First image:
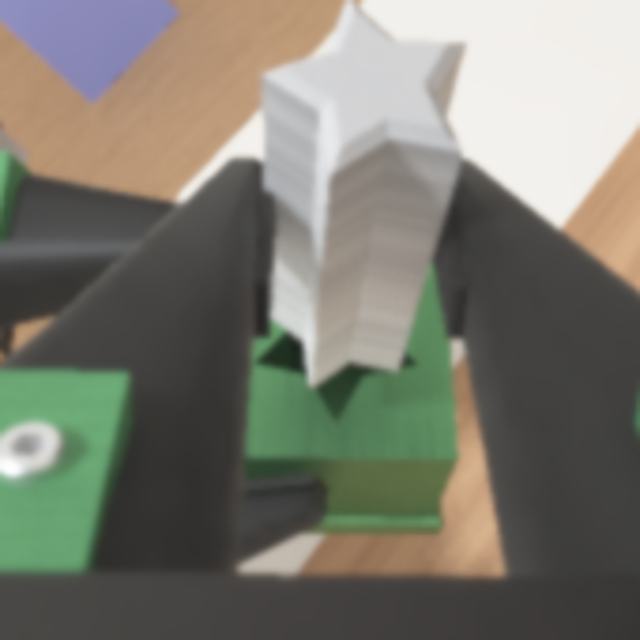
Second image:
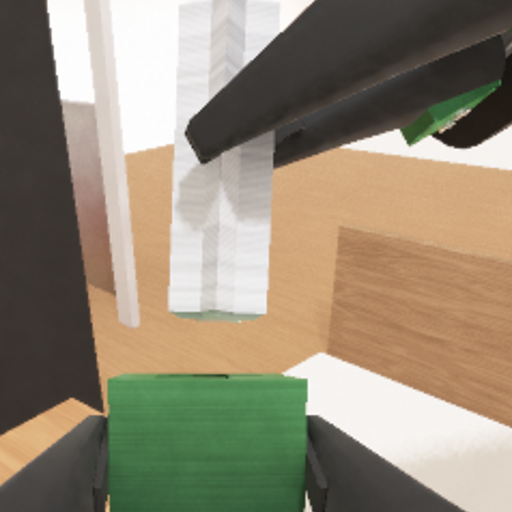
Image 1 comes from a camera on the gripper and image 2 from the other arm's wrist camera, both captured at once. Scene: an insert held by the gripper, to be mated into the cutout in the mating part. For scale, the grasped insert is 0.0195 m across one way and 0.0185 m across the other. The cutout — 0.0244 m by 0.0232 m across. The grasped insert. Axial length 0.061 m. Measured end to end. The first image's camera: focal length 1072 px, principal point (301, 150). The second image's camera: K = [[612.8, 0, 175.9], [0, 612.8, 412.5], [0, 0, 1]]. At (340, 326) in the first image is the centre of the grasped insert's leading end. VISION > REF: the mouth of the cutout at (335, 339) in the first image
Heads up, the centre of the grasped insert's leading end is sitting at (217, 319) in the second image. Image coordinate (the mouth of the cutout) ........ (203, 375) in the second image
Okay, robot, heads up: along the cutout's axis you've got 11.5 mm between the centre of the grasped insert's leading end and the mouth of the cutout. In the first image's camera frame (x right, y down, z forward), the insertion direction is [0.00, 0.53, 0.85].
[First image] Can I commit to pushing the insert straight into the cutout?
Not yet. Roll the insert 23.6 degrees anticlockwise, as seen from its rear end. Move the insert 2.8 mm further from the camera. Then guide it straight in.
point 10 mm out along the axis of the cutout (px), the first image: (337, 311)
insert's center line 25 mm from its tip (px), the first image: (350, 249)
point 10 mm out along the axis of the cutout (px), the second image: (203, 327)
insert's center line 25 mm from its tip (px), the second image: (222, 195)
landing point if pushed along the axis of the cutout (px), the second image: (216, 375)
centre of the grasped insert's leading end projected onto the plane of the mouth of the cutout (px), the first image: (337, 356)
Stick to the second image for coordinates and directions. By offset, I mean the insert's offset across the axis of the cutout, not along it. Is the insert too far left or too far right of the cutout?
right
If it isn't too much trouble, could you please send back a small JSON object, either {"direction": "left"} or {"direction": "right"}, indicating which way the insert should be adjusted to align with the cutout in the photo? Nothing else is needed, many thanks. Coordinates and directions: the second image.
{"direction": "left"}
